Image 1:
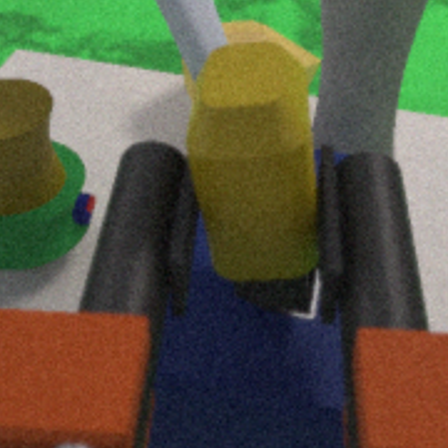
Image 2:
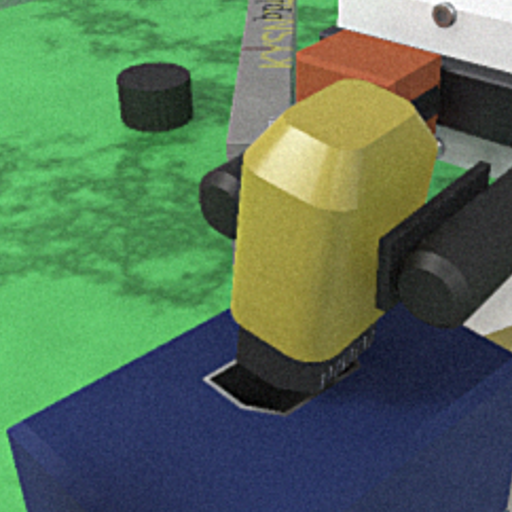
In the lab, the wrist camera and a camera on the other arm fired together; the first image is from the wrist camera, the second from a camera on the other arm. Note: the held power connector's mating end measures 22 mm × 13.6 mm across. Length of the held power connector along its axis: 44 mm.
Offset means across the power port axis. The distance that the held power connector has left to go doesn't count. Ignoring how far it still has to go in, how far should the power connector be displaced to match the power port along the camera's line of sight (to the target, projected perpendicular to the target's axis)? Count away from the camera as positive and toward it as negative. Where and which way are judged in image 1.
+3.1 mm

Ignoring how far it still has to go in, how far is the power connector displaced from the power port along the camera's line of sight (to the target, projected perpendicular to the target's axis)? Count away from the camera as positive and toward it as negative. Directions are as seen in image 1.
-3.1 mm

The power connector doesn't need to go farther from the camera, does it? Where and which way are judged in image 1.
Yes, it does.

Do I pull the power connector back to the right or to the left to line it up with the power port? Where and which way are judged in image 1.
right

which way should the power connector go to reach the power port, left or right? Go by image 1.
right

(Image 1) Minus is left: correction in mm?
1.9 mm

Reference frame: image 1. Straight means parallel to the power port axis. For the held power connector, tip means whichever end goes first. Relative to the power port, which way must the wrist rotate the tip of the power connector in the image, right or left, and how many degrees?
Left, 9 degrees

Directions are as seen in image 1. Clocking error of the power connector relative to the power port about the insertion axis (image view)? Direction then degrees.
CCW 9 deg

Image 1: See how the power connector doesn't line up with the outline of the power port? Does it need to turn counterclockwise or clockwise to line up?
clockwise
